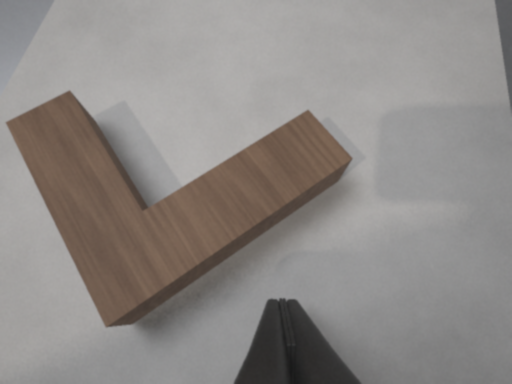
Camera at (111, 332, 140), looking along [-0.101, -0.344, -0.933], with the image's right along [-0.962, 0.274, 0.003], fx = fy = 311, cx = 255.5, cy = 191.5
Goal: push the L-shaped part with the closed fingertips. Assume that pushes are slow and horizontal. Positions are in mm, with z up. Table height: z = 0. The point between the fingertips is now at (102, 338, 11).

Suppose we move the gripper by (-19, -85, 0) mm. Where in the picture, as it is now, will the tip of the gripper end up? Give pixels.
(265, 126)

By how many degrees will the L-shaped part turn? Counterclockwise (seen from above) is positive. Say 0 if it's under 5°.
33
